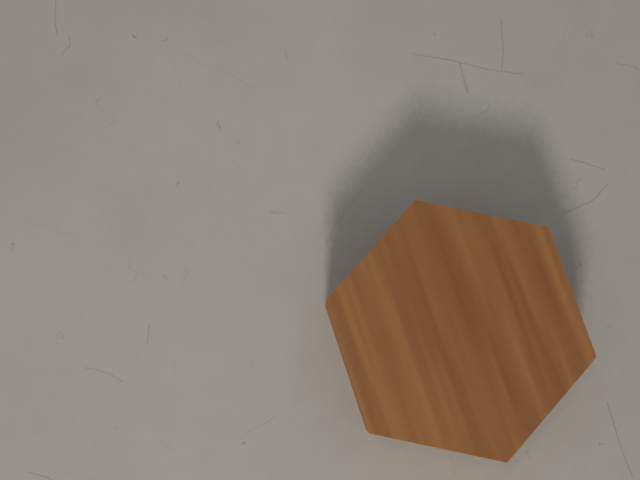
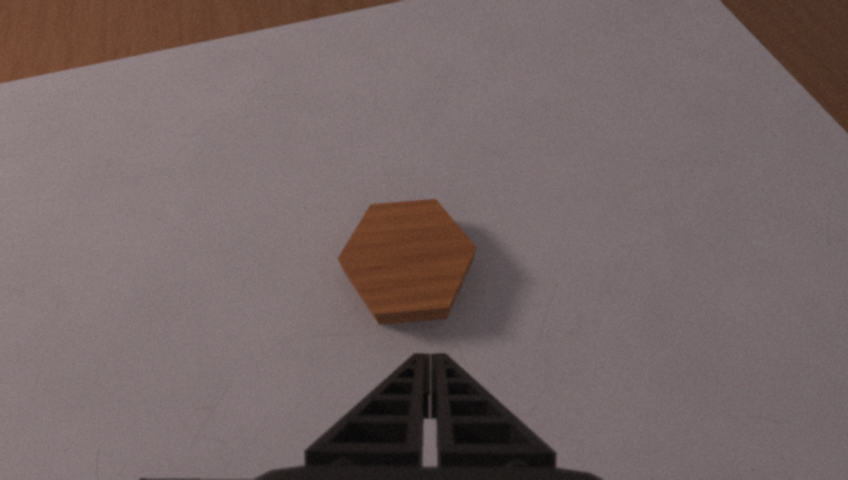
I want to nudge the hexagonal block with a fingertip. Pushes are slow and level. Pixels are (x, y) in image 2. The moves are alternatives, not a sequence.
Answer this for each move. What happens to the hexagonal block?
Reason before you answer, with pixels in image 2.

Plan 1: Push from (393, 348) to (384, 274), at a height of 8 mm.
Center of mass: (408, 260)
Looking along the push, its line passes 17 mm left of the center of mass.
Pushing on the left turns it clockwise.
Answer: It slides, and turns clockwise by about 20° (seen from above).

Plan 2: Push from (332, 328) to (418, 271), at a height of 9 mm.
Center of mass: (408, 260)
Looking along the push, its line passes 10 mm right of the center of mass.
Pushing on the right turns it counterclockwise.
Answer: It slides, and turns counterclockwise by about 20° (seen from above).

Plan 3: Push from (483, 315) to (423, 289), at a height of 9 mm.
Center of mass: (408, 260)
Looking along the push, its line passes 13 mm left of the center of mass.
Pushing on the left turns it clockwise.
Answer: It slides, and turns clockwise by about 15° (seen from above).

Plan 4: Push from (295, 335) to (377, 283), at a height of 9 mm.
Center of mass: (408, 260)
The line of the push goes through the center of mass.
That leaves almost no lever to turn it.
Answer: It slides along with almost no turn.

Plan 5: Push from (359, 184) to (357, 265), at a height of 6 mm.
Center of mass: (408, 260)
Looking along the push, its line passes 34 mm right of the center of mass.
Pushing on the right turns it counterclockwise.
Answer: It slides, and turns counterclockwise by about 45° (seen from above).
